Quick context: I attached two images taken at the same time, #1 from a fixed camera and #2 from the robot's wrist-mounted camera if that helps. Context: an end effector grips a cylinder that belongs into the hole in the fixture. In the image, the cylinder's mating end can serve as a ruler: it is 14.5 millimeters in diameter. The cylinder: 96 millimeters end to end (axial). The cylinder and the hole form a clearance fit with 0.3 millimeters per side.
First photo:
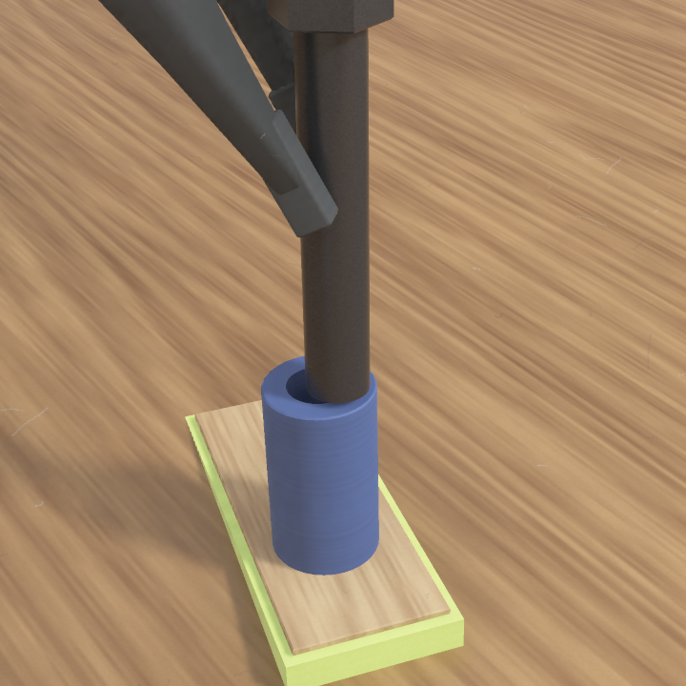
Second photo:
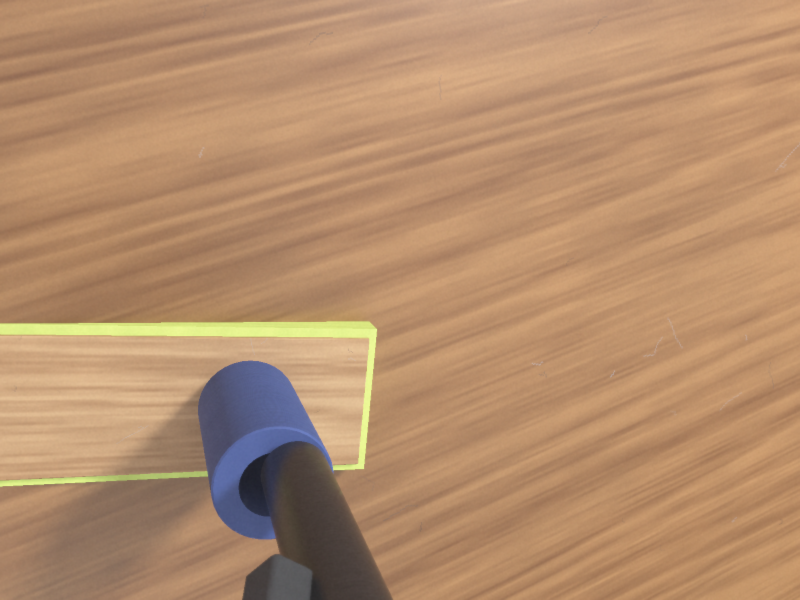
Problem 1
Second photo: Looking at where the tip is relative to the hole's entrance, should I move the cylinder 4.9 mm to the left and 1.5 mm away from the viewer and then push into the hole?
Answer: Yes. It's already straight, so go ahead.
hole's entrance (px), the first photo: [318, 384]
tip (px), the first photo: [337, 385]
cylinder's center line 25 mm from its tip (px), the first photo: [335, 287]
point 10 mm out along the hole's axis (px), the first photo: [317, 347]
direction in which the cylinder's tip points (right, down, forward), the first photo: [0.02, 0.86, 0.51]
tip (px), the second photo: [294, 473]
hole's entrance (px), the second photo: [274, 484]
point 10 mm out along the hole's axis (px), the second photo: [281, 507]
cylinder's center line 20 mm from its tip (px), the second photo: [311, 518]
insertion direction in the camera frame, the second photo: [-0.30, -0.23, 0.93]
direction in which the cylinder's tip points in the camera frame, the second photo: [-0.27, -0.21, 0.94]
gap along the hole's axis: 1.5 mm
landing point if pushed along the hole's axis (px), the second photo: [293, 469]
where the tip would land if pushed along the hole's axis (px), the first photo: [338, 391]

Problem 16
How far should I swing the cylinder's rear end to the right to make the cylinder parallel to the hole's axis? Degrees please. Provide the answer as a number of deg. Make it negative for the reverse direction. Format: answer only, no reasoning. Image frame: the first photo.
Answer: -1

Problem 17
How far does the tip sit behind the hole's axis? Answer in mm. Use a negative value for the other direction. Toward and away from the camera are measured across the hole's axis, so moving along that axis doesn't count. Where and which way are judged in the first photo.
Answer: -2.9
